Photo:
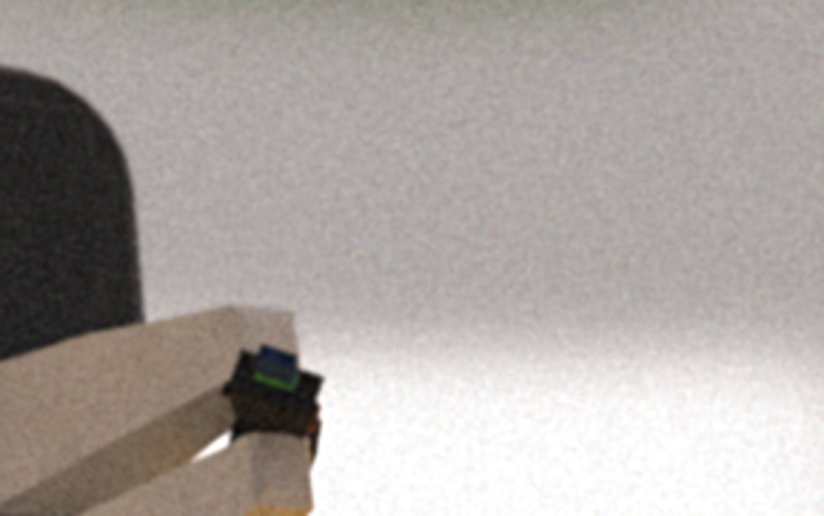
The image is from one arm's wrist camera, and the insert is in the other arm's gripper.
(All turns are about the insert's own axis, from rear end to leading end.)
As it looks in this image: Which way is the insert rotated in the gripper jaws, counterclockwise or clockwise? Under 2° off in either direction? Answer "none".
clockwise
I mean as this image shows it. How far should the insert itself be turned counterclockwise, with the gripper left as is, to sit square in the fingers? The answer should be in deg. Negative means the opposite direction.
25
